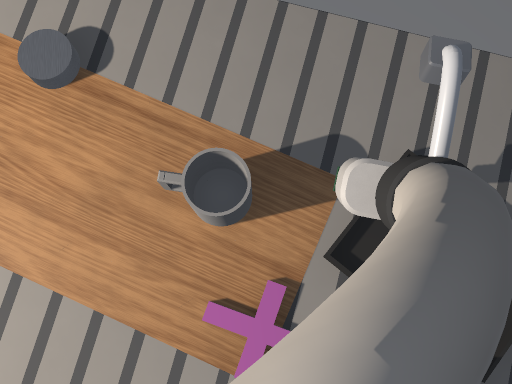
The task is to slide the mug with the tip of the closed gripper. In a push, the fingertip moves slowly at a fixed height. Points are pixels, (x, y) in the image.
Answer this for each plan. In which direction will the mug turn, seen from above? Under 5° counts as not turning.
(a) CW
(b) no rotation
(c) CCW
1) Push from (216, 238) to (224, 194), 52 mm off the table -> c
